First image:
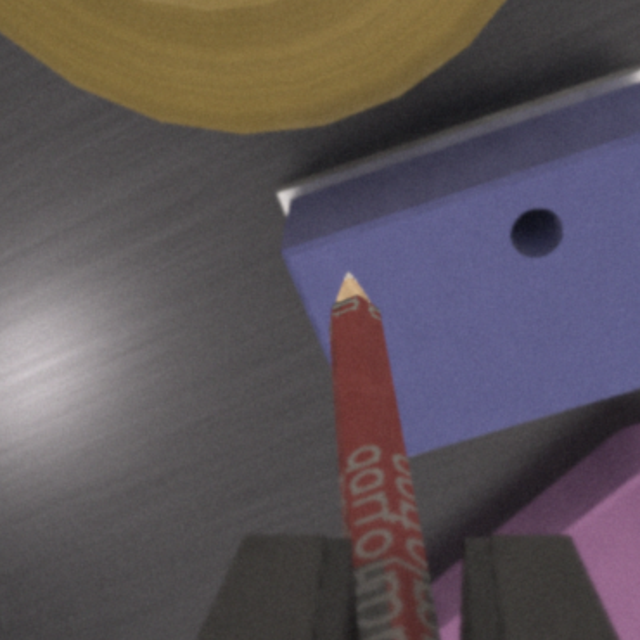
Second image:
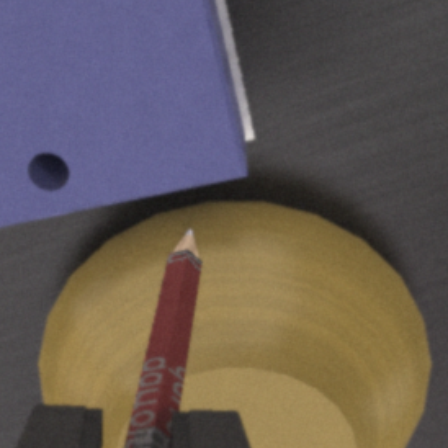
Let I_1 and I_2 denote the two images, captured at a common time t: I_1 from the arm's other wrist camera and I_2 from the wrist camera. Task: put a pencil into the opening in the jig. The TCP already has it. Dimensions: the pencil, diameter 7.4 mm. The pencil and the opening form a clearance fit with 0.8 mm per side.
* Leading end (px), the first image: (348, 275)
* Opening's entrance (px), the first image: (536, 233)
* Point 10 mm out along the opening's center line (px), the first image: (548, 256)
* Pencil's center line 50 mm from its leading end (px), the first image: (375, 484)
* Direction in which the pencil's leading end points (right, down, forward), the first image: [-0.11, -0.50, 0.86]
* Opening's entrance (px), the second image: (48, 172)
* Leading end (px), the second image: (190, 231)
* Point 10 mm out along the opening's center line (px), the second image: (40, 191)
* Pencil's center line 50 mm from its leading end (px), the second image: (161, 382)
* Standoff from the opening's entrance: 1.9 cm
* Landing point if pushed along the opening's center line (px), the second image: (193, 191)
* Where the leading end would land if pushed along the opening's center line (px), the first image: (349, 227)
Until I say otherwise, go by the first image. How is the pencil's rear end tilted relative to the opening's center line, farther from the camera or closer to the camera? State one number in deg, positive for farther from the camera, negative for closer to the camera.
+0.9
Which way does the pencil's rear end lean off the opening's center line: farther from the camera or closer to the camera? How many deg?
Farther, 0.9°
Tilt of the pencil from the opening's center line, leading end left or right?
Left
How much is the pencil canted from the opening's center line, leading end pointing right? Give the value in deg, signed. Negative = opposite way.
-3.1
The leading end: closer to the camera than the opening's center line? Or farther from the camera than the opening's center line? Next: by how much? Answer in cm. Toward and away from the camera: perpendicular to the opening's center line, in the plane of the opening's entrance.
Closer, 0.9 cm
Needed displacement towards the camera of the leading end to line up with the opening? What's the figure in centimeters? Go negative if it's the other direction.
-0.9
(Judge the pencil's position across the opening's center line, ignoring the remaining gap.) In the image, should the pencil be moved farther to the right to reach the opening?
Yes
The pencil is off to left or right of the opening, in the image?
Left
